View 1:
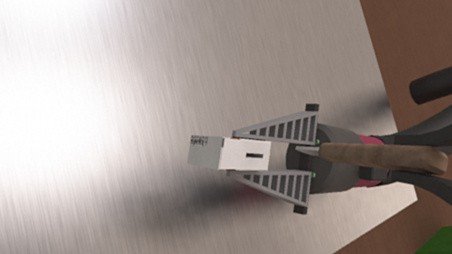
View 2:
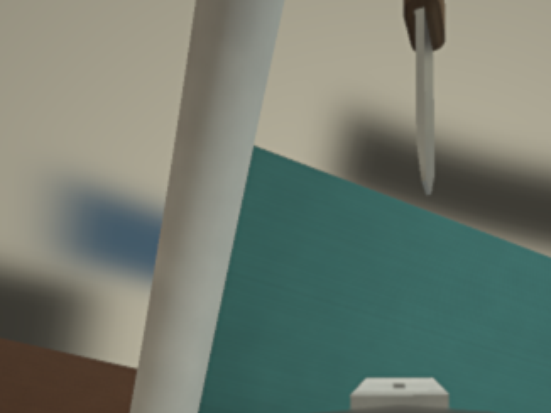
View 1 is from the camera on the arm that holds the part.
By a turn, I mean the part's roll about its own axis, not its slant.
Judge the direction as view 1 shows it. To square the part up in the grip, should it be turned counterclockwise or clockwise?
counterclockwise

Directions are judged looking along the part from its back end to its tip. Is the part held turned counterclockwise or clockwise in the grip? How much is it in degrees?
clockwise, 15°

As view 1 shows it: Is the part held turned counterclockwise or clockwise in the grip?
clockwise

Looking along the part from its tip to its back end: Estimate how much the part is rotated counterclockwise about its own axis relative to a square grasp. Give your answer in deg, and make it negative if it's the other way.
15

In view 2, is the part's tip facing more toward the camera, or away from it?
toward
